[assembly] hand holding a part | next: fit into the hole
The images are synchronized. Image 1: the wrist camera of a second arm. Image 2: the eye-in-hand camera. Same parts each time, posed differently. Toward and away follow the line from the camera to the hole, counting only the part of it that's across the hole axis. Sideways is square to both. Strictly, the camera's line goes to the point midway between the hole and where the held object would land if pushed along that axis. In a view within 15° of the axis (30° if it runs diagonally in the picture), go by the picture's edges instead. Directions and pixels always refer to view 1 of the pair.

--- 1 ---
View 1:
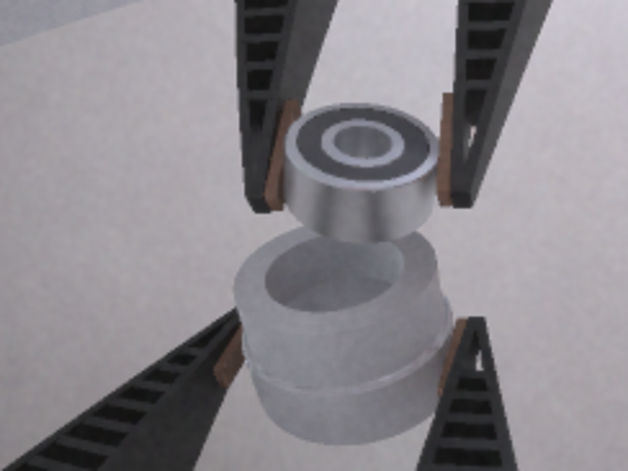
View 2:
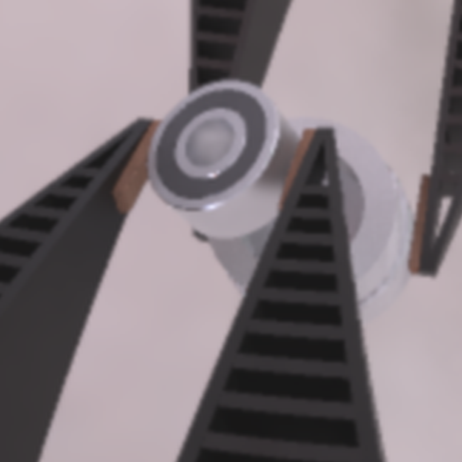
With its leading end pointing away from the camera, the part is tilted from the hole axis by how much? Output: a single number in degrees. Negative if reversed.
11
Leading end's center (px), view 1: (359, 193)
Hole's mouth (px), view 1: (333, 269)
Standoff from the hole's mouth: 14.8 mm

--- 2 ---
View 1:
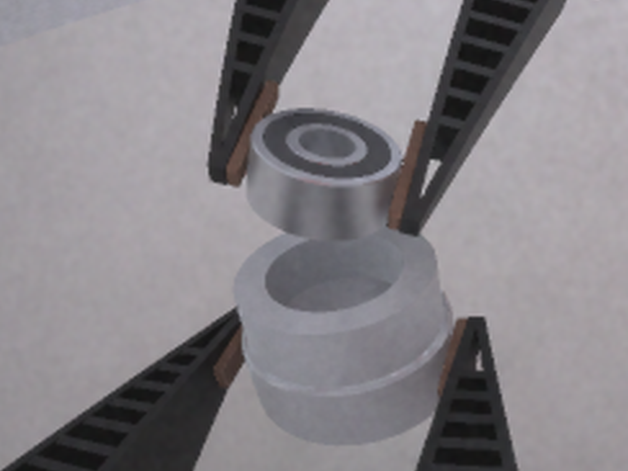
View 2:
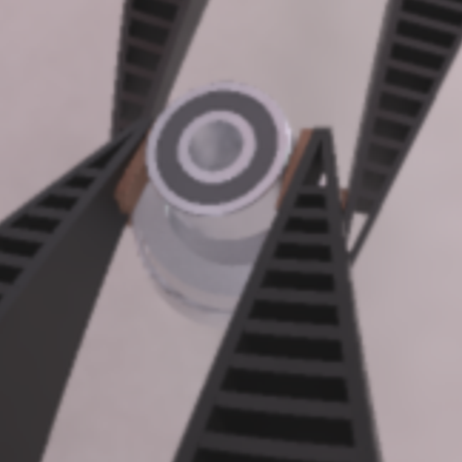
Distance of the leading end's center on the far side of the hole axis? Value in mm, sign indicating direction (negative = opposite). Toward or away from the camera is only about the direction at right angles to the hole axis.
-0.1
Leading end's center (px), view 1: (318, 196)
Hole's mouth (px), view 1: (333, 269)
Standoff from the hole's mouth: 14.4 mm
